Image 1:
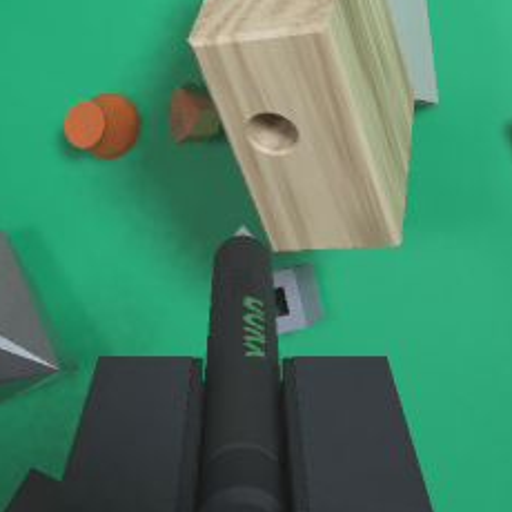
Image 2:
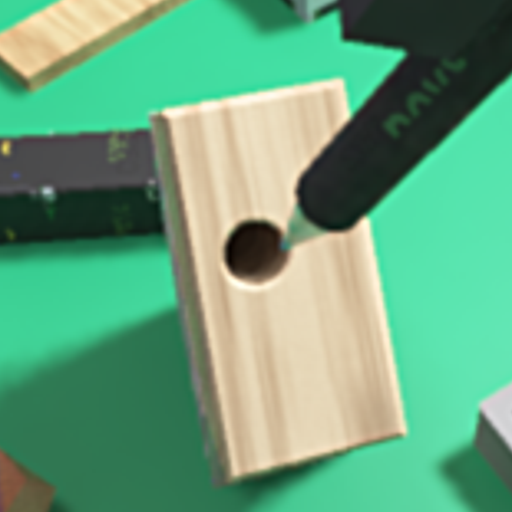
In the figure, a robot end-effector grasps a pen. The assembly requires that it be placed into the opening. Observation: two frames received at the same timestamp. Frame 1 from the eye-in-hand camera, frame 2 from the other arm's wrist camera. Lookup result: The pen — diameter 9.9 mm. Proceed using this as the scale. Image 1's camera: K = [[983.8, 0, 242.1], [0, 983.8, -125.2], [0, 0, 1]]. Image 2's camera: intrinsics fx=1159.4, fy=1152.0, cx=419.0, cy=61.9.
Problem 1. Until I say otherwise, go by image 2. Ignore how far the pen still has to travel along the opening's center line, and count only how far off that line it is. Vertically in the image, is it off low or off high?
High
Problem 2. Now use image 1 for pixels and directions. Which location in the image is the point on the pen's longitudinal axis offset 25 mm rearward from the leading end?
(242, 285)
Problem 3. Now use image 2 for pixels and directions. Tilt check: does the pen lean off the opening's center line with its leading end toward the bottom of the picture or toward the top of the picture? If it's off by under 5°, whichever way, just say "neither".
down
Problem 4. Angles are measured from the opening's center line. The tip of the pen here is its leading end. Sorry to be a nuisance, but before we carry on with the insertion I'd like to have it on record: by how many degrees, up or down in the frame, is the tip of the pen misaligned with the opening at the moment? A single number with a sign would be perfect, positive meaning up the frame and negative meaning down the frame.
-27°
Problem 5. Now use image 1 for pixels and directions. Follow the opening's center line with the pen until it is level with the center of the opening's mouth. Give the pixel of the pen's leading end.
(272, 120)
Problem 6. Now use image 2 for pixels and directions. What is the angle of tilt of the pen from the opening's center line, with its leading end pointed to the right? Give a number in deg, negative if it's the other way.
-14
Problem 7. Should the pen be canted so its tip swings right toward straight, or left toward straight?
Right
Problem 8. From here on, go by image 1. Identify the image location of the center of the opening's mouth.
(271, 134)
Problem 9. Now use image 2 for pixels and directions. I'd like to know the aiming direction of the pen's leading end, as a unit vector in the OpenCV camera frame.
[-0.45, 0.50, 0.74]
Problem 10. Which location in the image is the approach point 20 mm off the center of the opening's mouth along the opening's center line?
(271, 267)
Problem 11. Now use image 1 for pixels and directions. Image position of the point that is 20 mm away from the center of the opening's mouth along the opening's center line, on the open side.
(252, 205)
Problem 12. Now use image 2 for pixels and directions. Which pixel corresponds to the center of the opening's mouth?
(256, 253)
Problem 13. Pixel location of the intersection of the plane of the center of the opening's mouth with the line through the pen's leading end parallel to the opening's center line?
(258, 230)
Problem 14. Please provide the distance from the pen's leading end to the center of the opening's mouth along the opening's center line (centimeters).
2.9
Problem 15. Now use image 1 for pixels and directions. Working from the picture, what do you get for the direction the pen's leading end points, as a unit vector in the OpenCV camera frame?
[0.00, 0.00, 1.00]
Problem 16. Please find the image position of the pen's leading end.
(242, 229)
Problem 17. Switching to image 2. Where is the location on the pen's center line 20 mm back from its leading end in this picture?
(341, 186)
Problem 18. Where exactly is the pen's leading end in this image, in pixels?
(283, 247)
